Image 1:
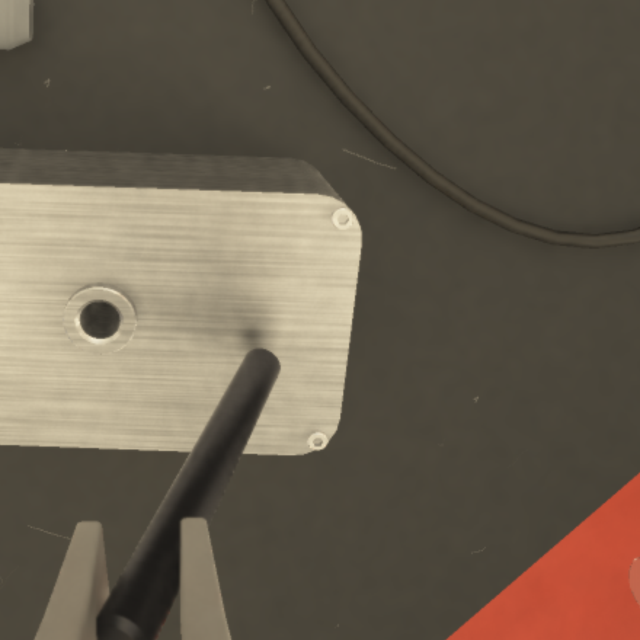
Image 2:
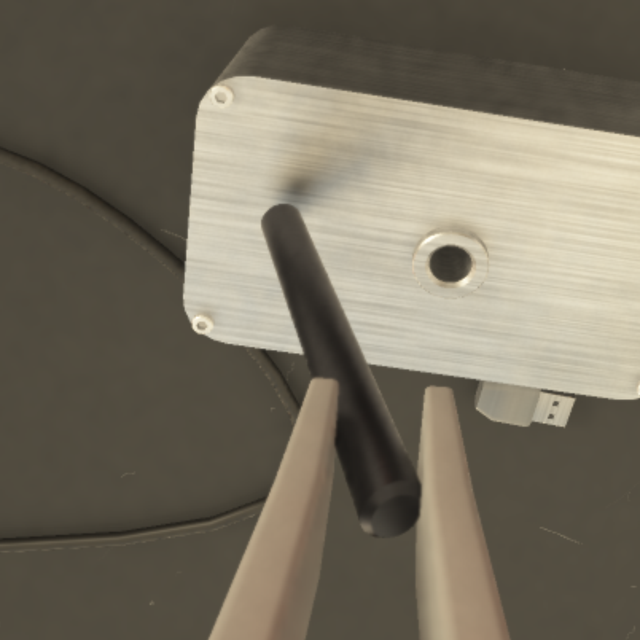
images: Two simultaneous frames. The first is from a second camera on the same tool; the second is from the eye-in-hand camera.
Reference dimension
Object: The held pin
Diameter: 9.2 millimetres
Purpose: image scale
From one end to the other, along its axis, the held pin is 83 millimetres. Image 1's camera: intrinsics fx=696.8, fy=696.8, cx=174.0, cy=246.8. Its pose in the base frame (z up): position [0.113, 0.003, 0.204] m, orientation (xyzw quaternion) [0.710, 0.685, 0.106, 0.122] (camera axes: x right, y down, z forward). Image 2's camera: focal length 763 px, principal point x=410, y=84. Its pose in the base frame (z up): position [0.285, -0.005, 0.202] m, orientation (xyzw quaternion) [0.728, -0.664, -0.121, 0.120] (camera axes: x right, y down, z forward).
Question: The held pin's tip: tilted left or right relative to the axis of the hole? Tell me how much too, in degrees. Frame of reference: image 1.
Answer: right, 20°

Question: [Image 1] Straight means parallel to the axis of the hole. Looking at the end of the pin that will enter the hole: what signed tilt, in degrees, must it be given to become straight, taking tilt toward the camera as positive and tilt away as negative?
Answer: -3°

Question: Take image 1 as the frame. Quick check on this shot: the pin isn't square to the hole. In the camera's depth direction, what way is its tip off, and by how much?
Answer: Toward the camera, 3°

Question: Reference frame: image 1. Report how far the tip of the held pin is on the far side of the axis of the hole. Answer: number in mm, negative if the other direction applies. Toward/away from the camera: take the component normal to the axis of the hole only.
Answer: 8.6

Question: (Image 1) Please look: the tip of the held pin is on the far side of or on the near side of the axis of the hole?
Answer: far side
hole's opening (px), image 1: x=99, y=322
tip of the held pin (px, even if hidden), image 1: x=263, y=362
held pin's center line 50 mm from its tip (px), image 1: x=194, y=495
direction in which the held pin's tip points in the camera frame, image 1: [0.36, -0.35, 0.87]
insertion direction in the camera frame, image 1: [0.02, -0.32, 0.95]
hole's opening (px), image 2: x=450, y=266
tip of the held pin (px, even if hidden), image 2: x=280, y=219
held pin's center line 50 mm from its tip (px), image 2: x=334, y=357
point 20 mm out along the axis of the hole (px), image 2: x=453, y=319
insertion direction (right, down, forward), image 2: [0.02, -0.33, 0.94]
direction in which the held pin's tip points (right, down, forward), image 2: [-0.33, -0.31, 0.89]
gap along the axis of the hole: 3.5 mm
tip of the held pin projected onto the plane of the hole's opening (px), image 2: x=283, y=212
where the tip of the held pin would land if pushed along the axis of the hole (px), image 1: x=261, y=356

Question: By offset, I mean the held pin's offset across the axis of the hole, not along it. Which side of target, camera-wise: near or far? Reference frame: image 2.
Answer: Near.

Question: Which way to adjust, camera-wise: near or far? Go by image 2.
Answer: Far.
